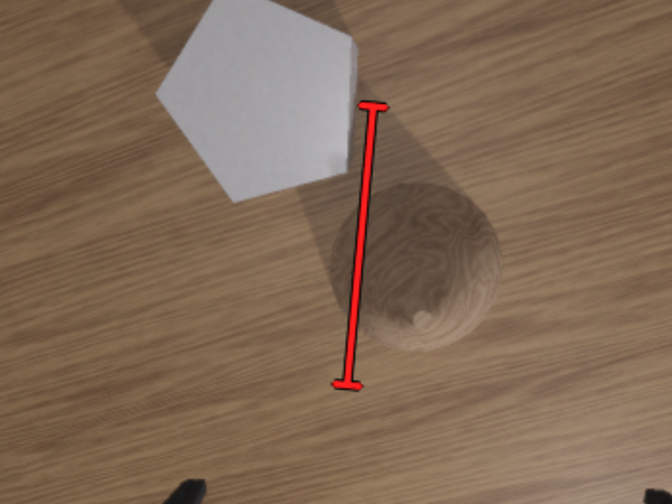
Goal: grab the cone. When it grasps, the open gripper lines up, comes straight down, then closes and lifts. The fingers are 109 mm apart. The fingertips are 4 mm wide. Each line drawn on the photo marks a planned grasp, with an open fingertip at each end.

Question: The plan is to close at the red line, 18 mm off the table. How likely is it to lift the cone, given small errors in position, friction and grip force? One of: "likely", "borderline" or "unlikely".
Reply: unlikely
